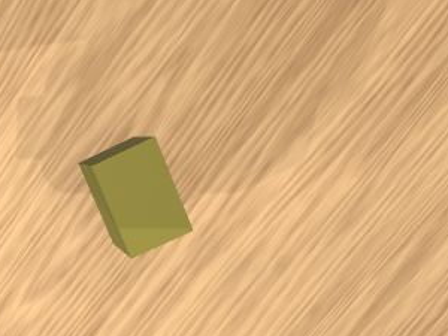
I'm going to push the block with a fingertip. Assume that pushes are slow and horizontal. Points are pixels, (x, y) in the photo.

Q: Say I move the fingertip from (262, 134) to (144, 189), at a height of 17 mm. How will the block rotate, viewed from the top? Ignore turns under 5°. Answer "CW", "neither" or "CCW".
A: neither

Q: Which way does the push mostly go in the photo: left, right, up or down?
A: left
